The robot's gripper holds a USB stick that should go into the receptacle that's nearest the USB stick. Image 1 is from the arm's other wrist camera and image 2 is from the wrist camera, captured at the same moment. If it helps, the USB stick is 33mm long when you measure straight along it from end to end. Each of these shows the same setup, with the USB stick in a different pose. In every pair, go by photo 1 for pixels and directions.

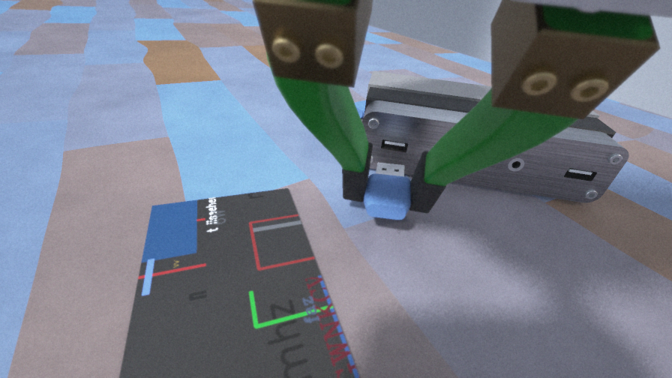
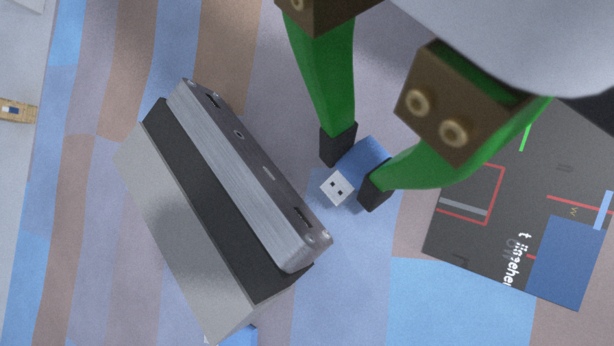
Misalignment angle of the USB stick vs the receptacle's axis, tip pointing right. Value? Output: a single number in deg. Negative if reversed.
0

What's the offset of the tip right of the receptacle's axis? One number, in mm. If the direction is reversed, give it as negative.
-1

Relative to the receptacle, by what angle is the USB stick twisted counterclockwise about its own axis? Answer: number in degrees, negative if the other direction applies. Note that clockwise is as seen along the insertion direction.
+4

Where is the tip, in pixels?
[390, 167]

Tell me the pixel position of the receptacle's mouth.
[394, 146]

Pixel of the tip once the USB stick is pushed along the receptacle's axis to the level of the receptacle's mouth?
[391, 152]

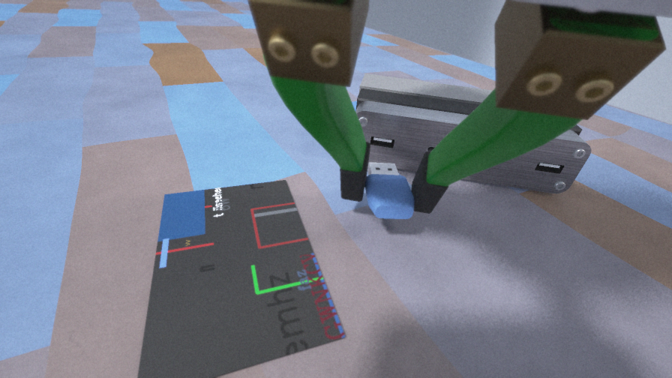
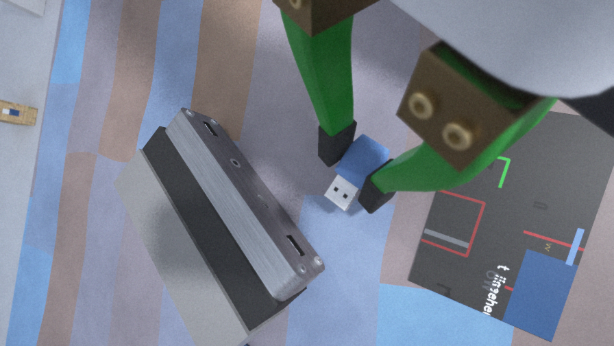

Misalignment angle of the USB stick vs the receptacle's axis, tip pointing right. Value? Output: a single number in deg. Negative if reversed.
-12

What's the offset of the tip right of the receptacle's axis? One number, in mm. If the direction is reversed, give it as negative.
+1

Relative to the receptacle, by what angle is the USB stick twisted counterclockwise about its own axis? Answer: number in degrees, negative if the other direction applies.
0

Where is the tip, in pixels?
[381, 166]

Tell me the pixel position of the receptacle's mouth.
[382, 142]

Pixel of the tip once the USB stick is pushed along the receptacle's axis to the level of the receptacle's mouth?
[384, 139]

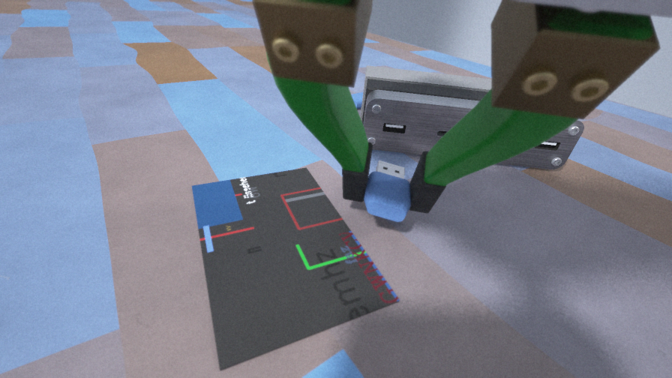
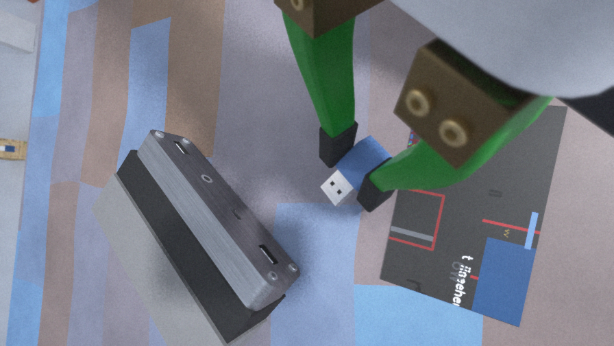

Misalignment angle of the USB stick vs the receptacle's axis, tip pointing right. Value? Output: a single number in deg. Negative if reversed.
+5

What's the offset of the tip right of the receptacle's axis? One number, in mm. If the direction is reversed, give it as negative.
-4

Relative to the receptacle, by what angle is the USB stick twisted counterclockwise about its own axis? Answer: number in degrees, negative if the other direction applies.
-8

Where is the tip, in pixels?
[390, 167]

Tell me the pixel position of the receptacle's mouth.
[394, 128]

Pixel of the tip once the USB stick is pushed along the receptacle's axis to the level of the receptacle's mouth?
[386, 130]

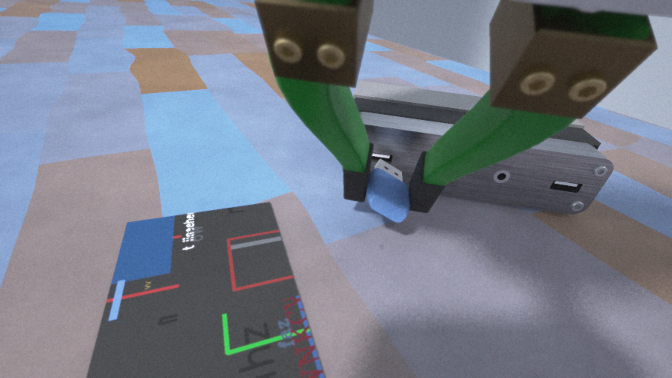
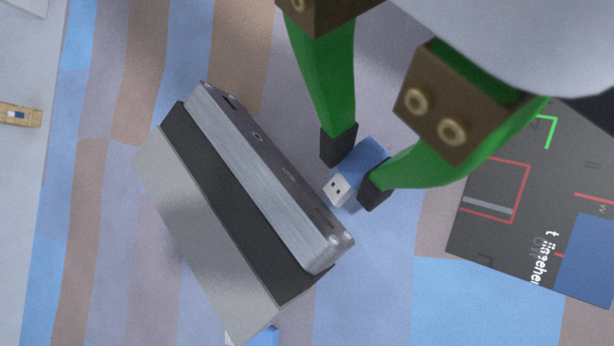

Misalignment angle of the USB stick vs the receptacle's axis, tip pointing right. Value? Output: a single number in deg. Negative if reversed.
-2

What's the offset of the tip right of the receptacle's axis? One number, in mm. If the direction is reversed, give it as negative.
+5

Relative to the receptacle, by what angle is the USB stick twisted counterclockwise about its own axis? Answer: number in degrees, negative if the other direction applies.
-25

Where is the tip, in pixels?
[388, 168]

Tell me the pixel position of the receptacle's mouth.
[378, 158]

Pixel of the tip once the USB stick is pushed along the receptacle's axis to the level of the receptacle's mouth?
[388, 160]

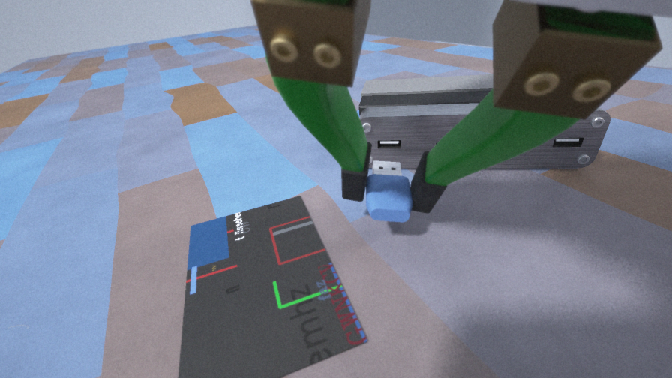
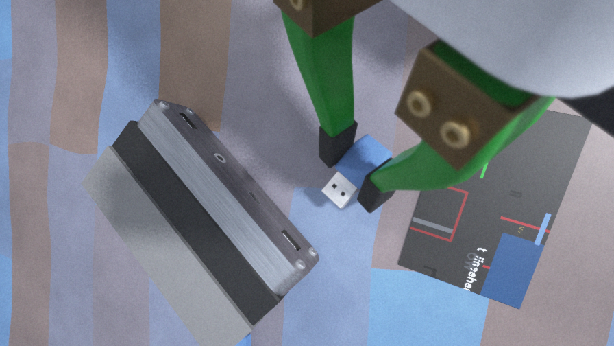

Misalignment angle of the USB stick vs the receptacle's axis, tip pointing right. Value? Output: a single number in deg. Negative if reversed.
-6

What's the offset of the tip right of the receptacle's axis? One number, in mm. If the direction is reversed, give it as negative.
0

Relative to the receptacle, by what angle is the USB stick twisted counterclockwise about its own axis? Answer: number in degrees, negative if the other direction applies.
-8

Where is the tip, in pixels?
[385, 165]

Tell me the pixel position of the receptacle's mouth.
[389, 144]

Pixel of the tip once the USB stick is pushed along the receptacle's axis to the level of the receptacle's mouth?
[389, 137]
